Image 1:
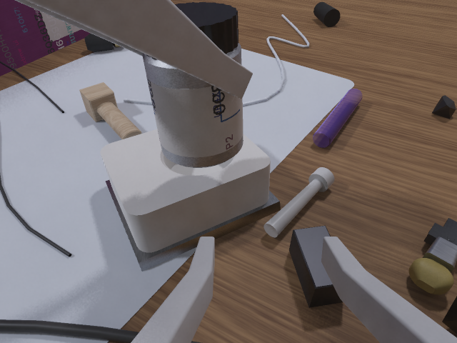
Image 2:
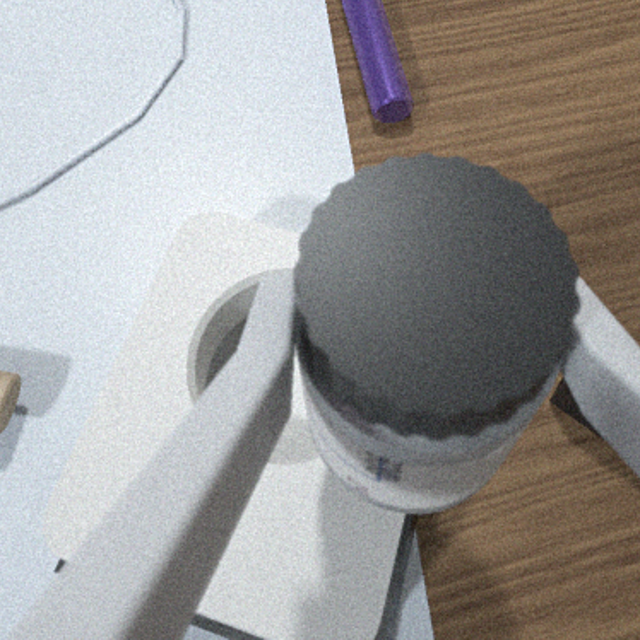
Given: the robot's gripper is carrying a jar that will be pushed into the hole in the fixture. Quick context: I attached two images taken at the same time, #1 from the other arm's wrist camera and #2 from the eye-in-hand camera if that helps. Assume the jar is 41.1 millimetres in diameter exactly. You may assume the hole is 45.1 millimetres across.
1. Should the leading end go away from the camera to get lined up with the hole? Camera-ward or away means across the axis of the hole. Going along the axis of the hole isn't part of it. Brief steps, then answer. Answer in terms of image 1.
Image 1: leading end at (202, 145), hole at (199, 151)
Image 2: leading end at (408, 404), hole at (285, 359)
Let g be the gap along the axis, d the offset away from image 1's camera, and s the offset to the right in image 1
s ≈ 2.4 mm
In image 1 it looks 2.6 mm out along the axis: 0.82 g + 0.57 d = 2.6
In image 2 it looks 22.5 mm across the axis (right is positive): -0.63 d + 0.77 s = 22.5
Solving: g = 26.0 mm, d = -32.8 mm
Final answer: yes
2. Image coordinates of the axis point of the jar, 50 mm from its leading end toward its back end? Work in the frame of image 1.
(191, 45)
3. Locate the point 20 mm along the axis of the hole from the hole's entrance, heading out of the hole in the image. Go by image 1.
(195, 123)
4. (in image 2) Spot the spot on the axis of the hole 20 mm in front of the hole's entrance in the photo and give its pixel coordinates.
(280, 328)
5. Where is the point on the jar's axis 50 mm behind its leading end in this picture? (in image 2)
(428, 305)
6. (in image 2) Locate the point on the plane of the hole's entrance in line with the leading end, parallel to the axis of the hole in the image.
(401, 437)
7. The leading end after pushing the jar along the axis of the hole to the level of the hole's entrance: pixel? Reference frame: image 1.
(206, 183)
